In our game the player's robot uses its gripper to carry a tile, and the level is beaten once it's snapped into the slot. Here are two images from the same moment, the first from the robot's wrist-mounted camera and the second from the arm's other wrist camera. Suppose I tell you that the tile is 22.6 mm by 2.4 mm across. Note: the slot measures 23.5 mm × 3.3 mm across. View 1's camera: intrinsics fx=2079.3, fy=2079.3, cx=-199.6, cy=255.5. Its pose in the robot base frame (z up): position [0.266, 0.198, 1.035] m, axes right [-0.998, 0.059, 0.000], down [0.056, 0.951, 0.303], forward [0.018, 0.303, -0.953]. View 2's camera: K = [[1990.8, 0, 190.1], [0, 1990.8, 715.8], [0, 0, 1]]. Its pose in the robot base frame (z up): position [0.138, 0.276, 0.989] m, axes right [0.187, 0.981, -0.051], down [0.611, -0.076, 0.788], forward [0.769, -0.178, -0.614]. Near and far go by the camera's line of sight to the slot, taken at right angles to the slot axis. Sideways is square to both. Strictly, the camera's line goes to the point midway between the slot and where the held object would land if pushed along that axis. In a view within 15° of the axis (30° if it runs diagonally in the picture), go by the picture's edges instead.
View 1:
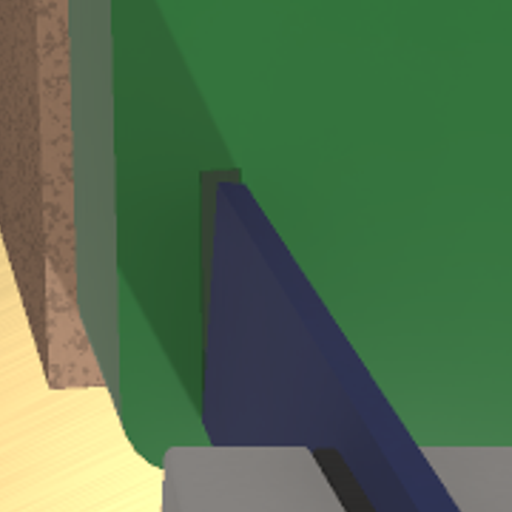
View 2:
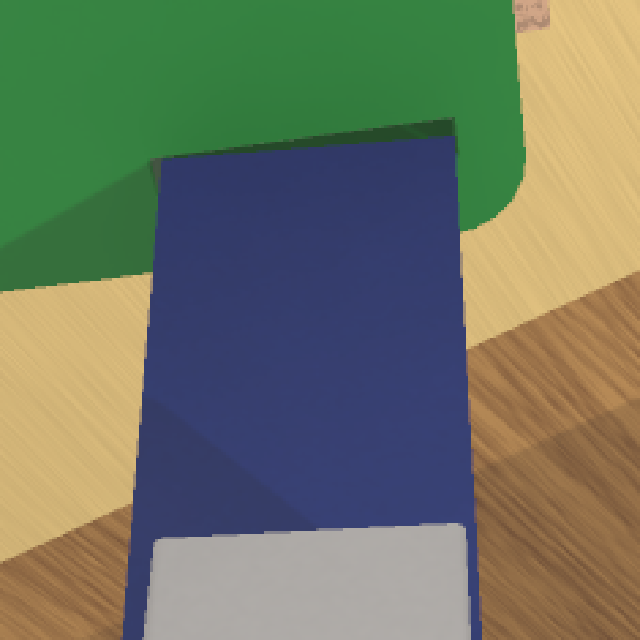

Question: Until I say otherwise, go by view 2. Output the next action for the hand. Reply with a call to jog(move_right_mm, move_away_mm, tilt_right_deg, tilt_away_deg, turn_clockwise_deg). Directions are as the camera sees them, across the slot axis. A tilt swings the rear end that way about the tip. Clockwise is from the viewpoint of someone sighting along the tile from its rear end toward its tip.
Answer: jog(-0.4, 0.1, 0, -1, -4)
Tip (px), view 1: (222, 304)
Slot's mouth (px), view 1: (221, 298)
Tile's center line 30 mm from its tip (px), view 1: (290, 434)
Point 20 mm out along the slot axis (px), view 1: (270, 379)
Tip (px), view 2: (307, 158)
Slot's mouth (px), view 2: (302, 158)
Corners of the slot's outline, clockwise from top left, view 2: (150, 160), (452, 119), (456, 155), (158, 194)
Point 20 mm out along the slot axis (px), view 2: (297, 330)
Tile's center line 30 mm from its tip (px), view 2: (303, 436)
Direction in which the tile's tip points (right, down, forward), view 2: [0.04, -0.80, 0.60]
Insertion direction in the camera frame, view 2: [0.05, -0.79, 0.61]
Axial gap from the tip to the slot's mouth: 0.2 mm
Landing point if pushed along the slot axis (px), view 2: (308, 157)
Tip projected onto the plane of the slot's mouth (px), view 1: (222, 303)
